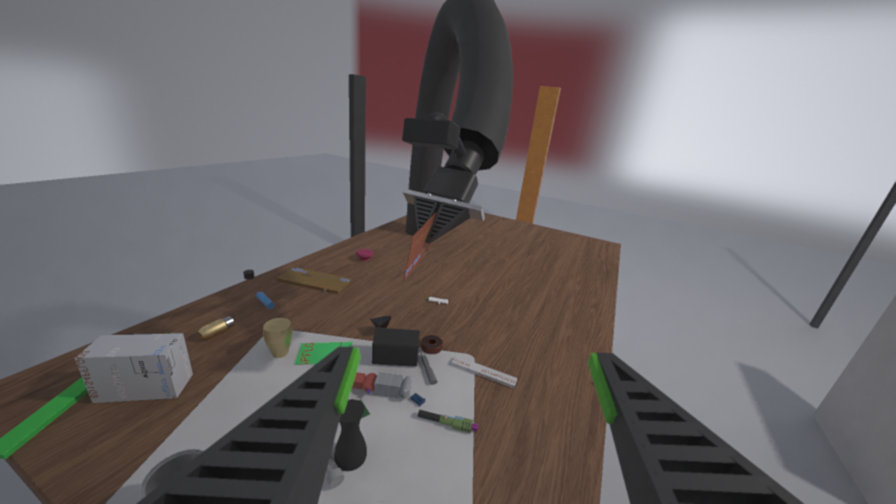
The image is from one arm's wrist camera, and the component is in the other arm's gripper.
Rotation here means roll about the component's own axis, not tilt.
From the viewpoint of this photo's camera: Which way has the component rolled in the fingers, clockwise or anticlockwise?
clockwise

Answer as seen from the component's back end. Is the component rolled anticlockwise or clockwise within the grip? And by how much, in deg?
anticlockwise, 9°

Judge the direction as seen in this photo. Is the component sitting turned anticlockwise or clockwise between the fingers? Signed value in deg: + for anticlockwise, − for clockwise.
-9

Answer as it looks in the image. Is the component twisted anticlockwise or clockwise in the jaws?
clockwise
